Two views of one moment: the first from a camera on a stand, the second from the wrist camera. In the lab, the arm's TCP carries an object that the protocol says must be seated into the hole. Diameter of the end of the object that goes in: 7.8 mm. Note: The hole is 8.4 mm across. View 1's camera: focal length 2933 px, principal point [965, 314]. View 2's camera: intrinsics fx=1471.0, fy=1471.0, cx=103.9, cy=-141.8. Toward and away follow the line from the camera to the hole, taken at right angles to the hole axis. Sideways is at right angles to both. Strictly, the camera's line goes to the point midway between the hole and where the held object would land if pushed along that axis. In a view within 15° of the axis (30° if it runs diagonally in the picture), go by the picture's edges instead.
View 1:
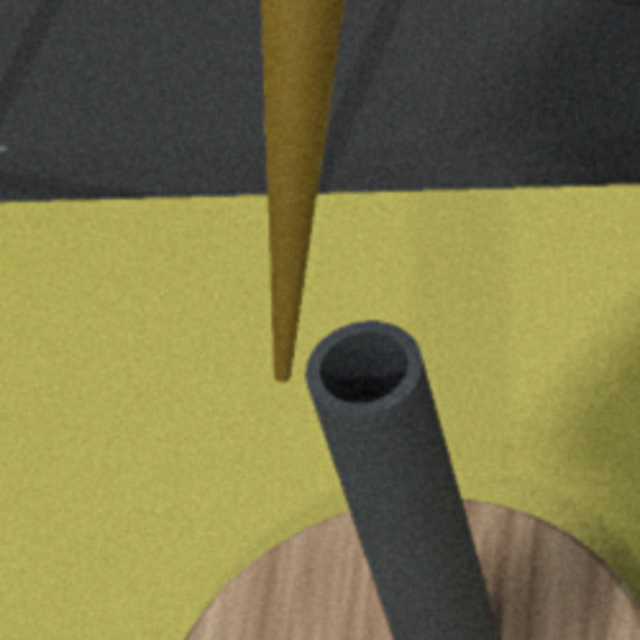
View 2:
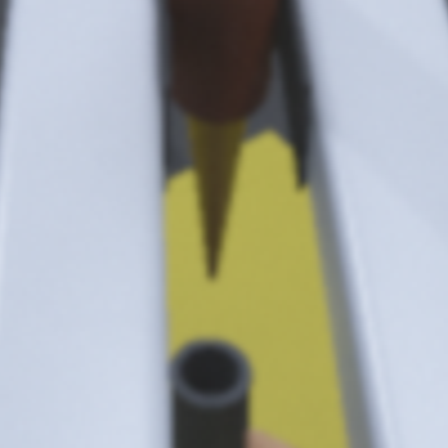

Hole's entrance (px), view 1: [363, 367]
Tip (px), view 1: [282, 377]
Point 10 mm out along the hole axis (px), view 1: [344, 304]
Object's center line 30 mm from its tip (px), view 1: [297, 110]
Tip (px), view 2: [212, 275]
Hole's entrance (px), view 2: [210, 370]
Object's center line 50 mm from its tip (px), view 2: [218, 79]
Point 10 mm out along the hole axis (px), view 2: [211, 318]
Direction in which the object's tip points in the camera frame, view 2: [0.04, 0.64, 0.76]
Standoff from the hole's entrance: 8.4 mm
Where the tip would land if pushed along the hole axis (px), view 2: [210, 319]
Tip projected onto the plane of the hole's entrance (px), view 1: [300, 428]
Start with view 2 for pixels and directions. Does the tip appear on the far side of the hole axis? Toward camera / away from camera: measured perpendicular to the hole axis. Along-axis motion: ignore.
Yes
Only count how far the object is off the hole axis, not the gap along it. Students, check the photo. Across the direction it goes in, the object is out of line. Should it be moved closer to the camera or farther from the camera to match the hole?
Closer
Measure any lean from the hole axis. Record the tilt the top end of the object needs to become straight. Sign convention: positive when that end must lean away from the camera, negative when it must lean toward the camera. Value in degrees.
19.2°
